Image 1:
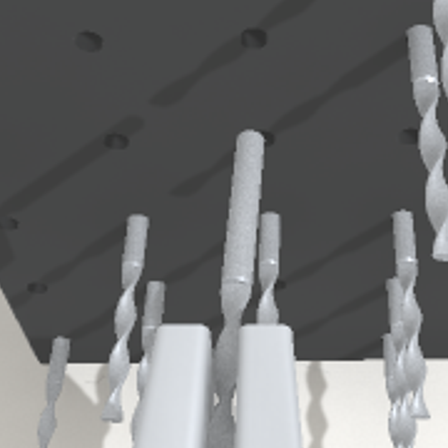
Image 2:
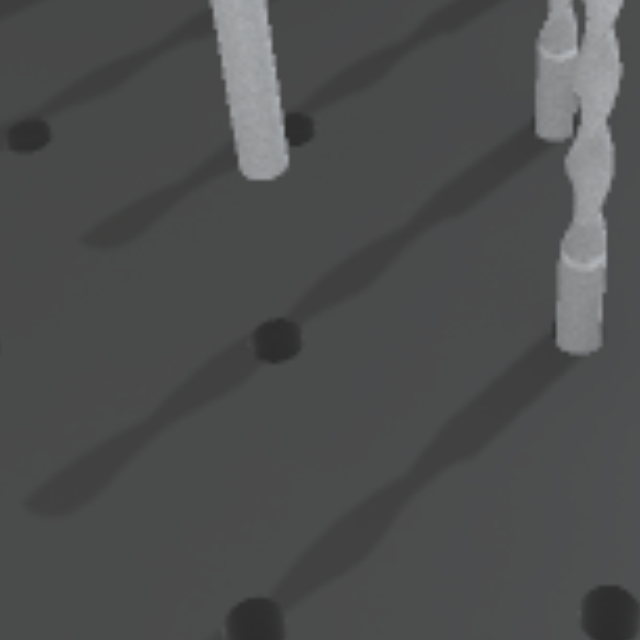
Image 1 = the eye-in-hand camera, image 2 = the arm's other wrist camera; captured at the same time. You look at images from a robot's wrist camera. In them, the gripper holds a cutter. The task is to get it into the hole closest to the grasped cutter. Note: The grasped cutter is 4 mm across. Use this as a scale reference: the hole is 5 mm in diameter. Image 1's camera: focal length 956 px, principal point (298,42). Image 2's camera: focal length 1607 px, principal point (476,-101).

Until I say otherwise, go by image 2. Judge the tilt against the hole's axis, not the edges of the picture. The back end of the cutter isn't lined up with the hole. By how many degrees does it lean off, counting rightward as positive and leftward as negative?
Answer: -2°

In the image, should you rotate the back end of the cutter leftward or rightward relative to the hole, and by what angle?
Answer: Rightward, 2°

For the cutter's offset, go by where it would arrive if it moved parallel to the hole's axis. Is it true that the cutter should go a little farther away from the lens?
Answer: No
